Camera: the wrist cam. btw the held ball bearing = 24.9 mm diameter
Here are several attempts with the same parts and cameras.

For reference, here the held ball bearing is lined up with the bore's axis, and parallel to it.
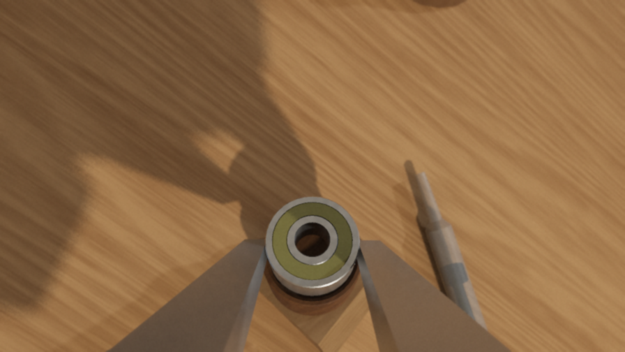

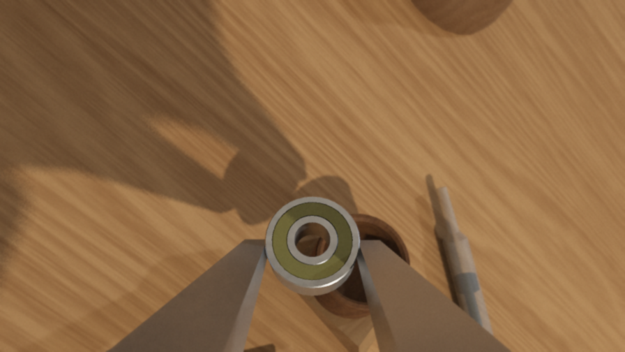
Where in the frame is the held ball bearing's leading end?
(312, 250)
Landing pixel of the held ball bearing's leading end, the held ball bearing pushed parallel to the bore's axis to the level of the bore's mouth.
(309, 256)

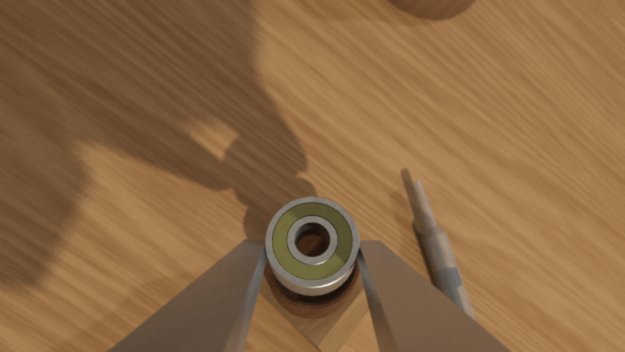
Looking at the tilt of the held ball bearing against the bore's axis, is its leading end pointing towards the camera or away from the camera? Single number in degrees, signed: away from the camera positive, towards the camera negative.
0
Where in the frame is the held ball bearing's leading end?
(312, 250)
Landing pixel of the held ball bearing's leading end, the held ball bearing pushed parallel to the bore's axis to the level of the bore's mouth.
(312, 259)

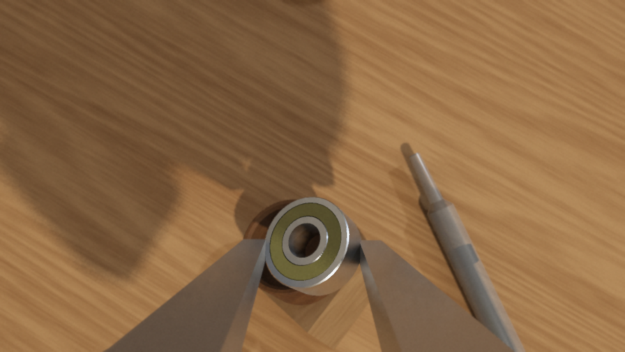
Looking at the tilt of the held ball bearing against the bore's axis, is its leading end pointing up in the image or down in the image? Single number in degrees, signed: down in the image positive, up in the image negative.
0
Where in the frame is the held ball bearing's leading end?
(320, 250)
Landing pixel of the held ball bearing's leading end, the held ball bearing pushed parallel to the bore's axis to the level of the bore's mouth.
(323, 253)

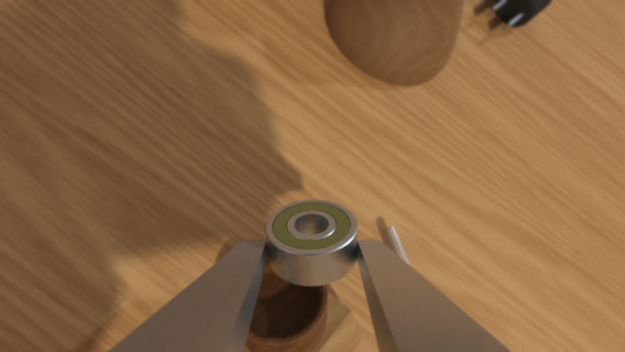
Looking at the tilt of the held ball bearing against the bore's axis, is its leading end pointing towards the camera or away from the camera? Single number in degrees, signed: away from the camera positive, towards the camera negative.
-20
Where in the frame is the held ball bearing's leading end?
(312, 253)
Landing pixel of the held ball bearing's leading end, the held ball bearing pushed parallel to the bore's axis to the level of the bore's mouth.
(313, 277)

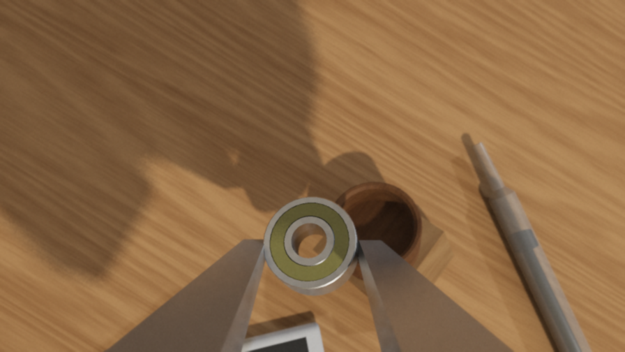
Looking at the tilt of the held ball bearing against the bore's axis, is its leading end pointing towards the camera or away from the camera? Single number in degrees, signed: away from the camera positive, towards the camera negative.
2
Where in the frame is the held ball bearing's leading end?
(314, 250)
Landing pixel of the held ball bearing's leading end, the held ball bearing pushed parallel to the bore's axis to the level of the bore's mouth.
(322, 261)

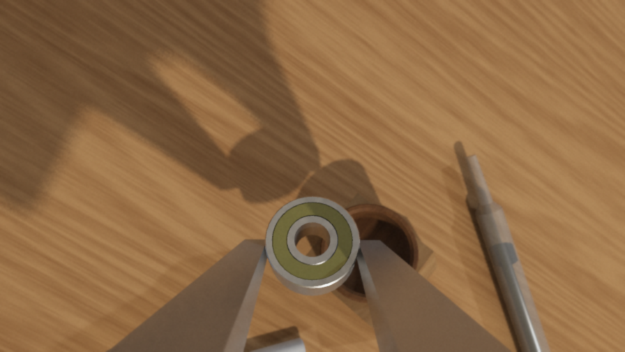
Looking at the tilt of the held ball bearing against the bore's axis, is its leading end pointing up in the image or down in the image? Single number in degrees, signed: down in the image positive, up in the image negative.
9
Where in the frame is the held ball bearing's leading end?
(312, 250)
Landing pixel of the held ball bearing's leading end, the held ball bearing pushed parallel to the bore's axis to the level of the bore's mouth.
(314, 254)

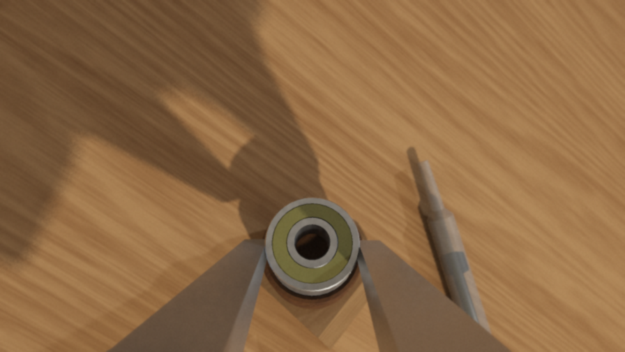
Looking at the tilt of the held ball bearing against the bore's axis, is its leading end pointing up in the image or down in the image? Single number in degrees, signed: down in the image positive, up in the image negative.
0
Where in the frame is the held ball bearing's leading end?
(312, 250)
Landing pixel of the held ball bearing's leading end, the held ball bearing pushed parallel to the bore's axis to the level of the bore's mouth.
(312, 250)
